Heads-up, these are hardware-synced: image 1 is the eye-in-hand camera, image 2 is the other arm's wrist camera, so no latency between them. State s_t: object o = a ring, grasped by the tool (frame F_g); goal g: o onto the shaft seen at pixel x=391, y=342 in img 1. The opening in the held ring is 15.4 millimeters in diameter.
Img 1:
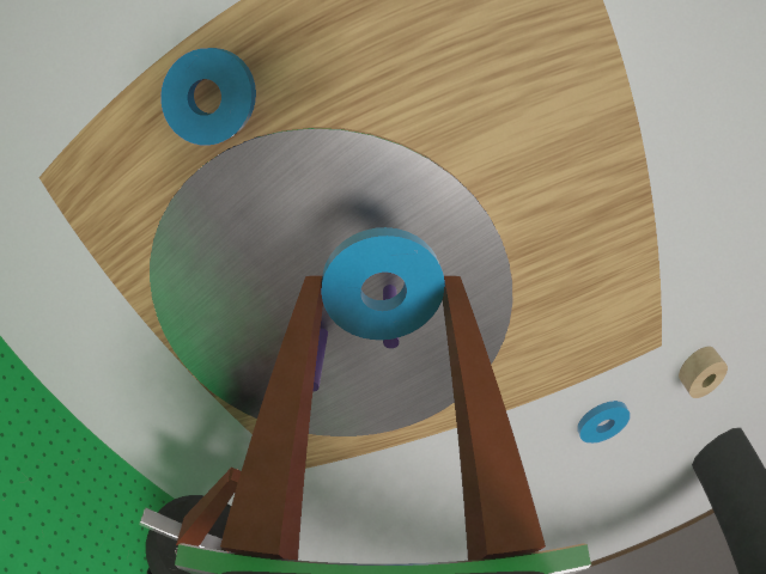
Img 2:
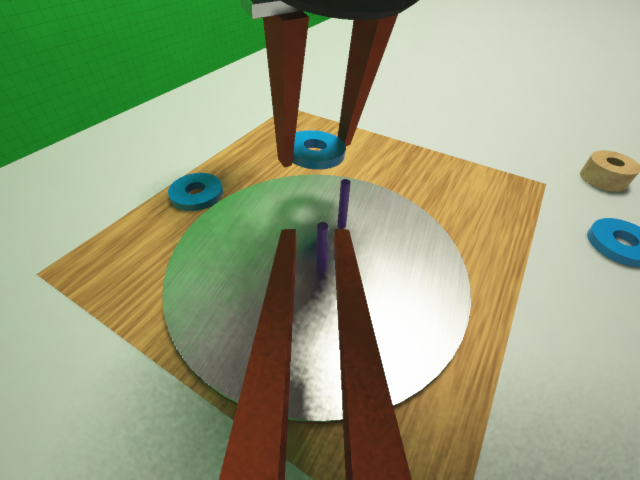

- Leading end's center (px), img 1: (382, 281)
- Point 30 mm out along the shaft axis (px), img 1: (392, 399)
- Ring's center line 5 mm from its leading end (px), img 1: (383, 289)
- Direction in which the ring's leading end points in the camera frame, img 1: [-0.09, -0.54, 0.84]
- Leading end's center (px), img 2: (314, 153)
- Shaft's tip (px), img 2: (345, 182)
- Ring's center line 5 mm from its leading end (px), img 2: (315, 146)
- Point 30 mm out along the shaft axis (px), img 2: (349, 139)
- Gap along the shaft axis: 5 mm
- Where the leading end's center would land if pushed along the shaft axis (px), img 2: (314, 159)
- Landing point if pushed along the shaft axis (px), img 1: (382, 274)

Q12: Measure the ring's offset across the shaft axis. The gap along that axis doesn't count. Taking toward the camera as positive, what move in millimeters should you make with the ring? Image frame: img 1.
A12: -32 mm

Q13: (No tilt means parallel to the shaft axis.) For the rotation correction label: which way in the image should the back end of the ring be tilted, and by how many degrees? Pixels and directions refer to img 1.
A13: Left, 5.0°

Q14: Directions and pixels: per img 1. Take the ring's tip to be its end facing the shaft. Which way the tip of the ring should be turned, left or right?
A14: It should be turned to the right.

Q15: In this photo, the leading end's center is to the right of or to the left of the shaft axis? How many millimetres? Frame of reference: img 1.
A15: 3 mm left
